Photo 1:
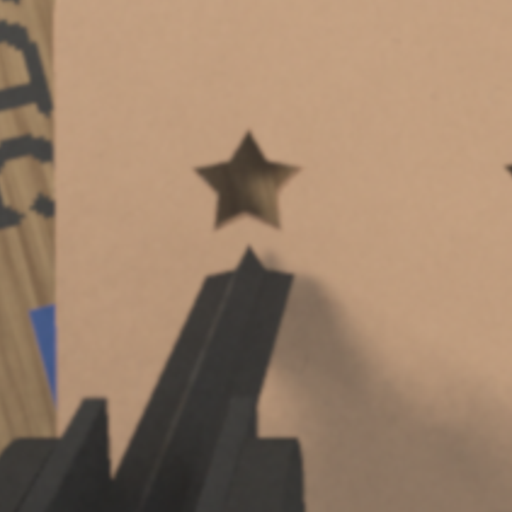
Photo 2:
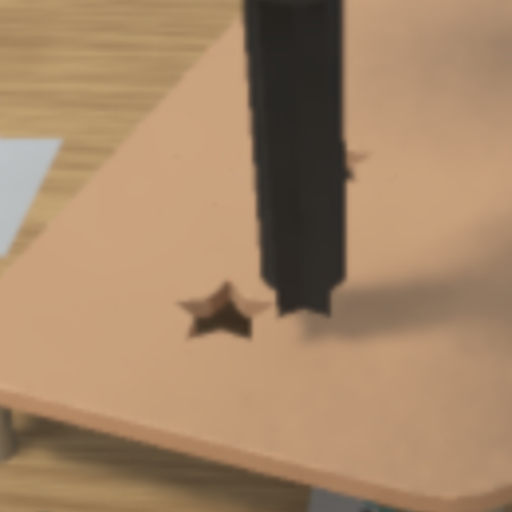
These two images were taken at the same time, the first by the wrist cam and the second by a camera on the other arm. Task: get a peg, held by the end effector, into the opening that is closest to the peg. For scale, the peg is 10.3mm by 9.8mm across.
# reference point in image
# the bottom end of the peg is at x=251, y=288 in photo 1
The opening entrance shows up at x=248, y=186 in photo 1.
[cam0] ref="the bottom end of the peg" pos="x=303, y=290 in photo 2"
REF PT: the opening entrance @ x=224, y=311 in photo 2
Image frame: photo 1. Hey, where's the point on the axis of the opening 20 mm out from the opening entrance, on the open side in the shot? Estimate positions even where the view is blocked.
x=265, y=220
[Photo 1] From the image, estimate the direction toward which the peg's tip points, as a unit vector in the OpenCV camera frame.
[0.00, -0.23, 0.97]
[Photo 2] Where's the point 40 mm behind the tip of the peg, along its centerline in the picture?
x=293, y=28
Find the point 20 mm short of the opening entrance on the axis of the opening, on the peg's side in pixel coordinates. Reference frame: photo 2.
x=213, y=175
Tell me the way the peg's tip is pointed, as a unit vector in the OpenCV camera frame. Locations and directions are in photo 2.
[0.08, 0.67, 0.74]
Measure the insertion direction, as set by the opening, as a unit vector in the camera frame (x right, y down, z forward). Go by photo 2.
[0.08, 0.82, 0.57]
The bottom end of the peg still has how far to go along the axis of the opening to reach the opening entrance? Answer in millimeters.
5.9 mm
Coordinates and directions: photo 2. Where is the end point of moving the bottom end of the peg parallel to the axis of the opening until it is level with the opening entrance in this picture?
x=305, y=329
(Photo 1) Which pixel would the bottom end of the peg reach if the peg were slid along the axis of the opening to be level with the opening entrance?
x=246, y=276
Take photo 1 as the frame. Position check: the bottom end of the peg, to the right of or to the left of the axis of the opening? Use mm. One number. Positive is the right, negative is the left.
-0.4
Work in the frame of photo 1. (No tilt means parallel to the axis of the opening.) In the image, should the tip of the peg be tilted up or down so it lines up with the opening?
down
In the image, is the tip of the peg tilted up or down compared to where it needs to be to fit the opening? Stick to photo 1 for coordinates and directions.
up
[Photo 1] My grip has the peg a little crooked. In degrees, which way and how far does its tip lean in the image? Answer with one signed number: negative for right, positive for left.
-11.9°
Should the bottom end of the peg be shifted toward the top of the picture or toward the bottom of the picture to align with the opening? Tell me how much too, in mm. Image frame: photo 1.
Up, 11.0 mm
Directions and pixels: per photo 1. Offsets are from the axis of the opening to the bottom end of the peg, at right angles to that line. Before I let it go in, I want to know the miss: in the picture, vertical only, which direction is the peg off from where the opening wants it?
Down
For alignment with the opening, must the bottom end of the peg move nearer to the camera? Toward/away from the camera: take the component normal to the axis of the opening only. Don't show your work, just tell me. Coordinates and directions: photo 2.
No
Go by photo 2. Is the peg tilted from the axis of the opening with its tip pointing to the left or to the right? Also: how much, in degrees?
Right, 0.3°
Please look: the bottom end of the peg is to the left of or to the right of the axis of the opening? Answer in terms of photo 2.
Right
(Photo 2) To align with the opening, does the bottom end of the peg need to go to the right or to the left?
Left
